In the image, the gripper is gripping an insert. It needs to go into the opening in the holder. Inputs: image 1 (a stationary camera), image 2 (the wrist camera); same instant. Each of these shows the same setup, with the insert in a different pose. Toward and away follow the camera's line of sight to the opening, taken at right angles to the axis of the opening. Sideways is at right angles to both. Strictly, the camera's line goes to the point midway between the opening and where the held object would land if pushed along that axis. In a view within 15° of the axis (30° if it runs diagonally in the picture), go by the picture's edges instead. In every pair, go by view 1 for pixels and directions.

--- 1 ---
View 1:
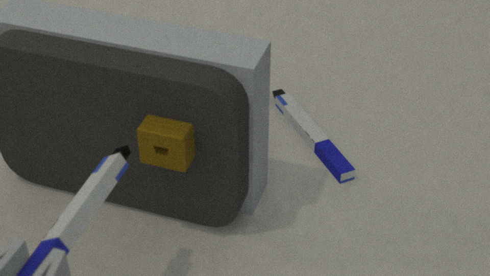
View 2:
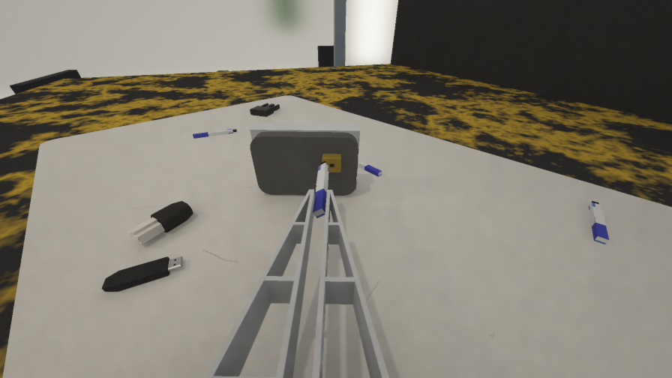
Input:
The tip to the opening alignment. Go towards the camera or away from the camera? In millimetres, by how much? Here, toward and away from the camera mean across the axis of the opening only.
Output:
away, 3.9 mm
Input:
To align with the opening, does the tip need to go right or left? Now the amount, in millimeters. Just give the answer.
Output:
right, 8.3 mm
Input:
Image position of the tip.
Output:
(124, 149)
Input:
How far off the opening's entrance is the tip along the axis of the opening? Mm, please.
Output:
10.6 mm

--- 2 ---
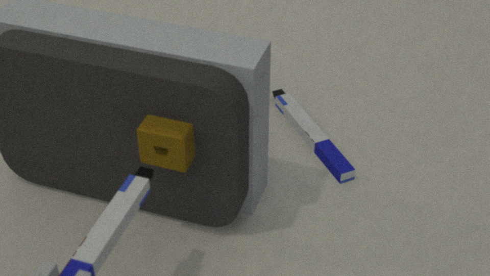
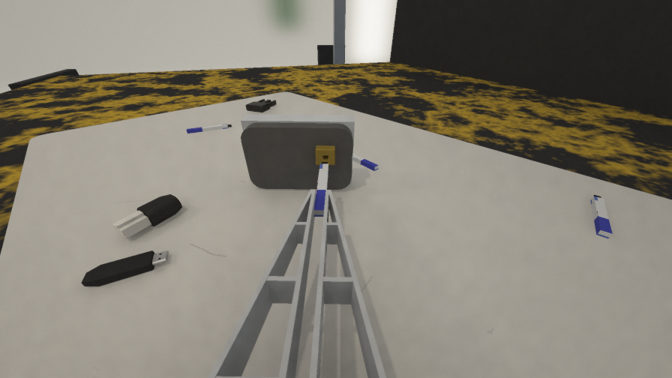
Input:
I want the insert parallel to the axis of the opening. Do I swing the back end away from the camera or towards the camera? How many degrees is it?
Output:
0 deg
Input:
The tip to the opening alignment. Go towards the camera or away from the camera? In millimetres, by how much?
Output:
0.0 mm
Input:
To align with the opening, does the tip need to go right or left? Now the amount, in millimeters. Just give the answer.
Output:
0.0 mm
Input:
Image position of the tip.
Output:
(147, 171)
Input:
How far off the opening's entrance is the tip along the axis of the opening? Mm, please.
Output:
8.8 mm

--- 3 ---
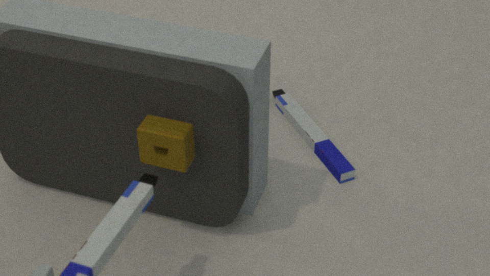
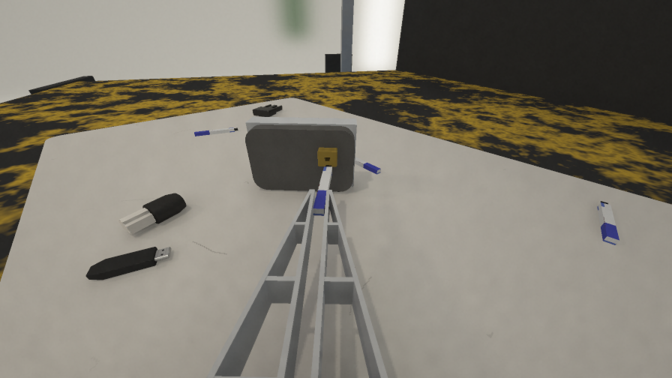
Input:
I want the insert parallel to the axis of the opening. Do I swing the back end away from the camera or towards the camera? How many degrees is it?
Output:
away, 1 deg
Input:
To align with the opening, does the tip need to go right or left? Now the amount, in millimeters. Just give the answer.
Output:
left, 2.0 mm
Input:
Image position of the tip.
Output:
(152, 177)
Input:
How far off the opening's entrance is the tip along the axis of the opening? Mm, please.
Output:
10.1 mm

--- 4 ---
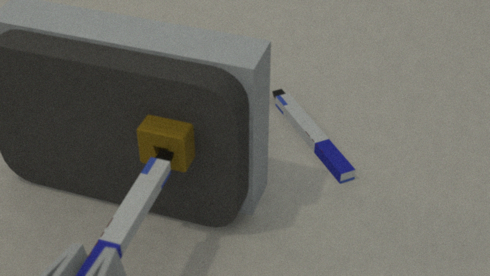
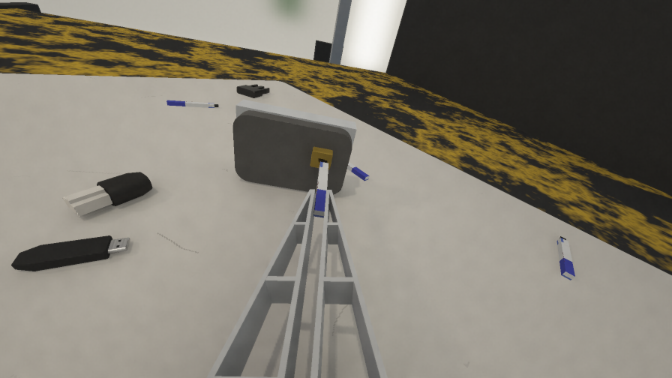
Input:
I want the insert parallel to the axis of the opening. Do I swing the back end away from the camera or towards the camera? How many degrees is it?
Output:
towards, 1 deg
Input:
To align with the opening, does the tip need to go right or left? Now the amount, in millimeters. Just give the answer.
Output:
left, 1.9 mm
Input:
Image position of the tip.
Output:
(167, 153)
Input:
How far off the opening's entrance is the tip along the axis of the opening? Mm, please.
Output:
0.2 mm

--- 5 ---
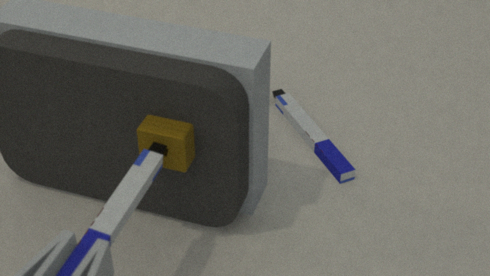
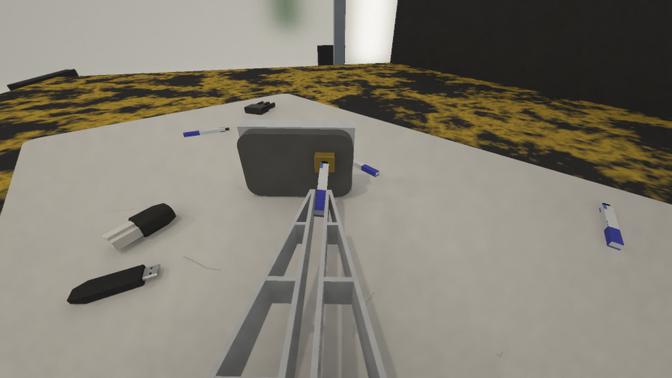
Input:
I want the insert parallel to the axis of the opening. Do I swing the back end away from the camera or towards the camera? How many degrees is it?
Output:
towards, 1 deg
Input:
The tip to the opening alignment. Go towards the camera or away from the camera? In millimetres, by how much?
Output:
away, 1.6 mm
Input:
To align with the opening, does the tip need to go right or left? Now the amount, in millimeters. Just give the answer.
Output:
right, 0.8 mm
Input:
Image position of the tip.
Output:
(160, 146)
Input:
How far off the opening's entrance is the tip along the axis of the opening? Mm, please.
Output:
0.2 mm
